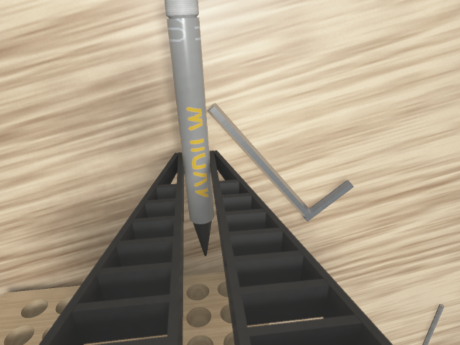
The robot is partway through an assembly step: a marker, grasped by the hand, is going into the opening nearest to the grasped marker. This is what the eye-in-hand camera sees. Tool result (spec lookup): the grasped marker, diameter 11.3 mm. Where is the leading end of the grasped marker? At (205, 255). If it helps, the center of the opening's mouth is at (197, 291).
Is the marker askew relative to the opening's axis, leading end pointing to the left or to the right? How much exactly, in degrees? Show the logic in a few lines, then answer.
Leading end at (205, 255)
50 mm back along its center line: (196, 163)
If it were straight, that would be at (199, 161)
The difference has a component of 3.2 px to the left
At about 2.36 px/mm, that's 3.2 / 2.36 = 1.4 mm
Its rear end leans asin(1.4 / 50) = 2° that way, so its leading end points to the right
Final answer: Right, 2 degrees

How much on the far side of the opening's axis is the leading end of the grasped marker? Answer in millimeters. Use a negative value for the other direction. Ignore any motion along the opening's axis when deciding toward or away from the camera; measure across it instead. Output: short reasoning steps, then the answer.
Leading end at (205, 255), opening at (197, 291)
Gap along the axis ≈ 22.2 mm
Pushed straight in, it lands at (207, 290)
Its miss has a component of 0.7 px further from the camera
Scale that way ≈ 1.42 px/mm
Offset = 0.7 / 1.42 = 0.5 mm
Final answer: +0.5

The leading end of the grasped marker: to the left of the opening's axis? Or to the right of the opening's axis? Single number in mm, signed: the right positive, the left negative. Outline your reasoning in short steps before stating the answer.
Leading end at (205, 255), opening at (197, 291)
Gap along the axis ≈ 22.2 mm
Pushed straight in, it lands at (207, 290)
Its miss has a component of 9.9 px to the right
Scale that way ≈ 1.94 px/mm
Offset = 9.9 / 1.94 = 5.1 mm
Final answer: +5.1

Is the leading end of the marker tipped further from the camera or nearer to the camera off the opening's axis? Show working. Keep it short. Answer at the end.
If it were straight, the marker would be seen about 52° from end-on
It's seen about 49° from end-on
Its rear end leans 52 - 49 = 3° nearer to the camera, so its leading end points further from the camera
Final answer: Further

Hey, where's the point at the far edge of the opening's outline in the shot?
(197, 283)

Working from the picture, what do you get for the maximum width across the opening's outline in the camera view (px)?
23 px

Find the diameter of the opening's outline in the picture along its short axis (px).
17 px

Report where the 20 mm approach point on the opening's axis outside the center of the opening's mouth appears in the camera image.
(195, 260)

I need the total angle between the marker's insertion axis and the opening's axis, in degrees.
3 degrees
